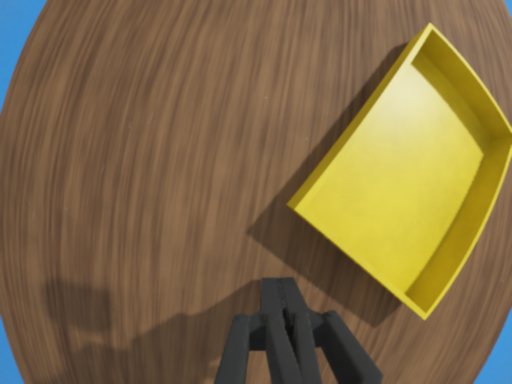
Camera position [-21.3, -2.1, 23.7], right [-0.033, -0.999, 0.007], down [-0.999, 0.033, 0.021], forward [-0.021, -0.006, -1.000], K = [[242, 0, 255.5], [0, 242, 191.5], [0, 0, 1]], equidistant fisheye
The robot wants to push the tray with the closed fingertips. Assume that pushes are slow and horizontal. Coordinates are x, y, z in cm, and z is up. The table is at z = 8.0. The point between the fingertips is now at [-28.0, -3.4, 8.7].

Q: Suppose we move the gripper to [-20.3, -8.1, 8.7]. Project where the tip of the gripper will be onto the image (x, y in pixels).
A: [345, 169]

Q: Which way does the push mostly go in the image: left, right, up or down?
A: up

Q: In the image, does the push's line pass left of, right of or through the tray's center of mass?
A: Left of it

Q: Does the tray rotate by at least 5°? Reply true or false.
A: true

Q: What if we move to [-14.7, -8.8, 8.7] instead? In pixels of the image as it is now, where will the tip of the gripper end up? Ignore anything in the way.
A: [348, 89]
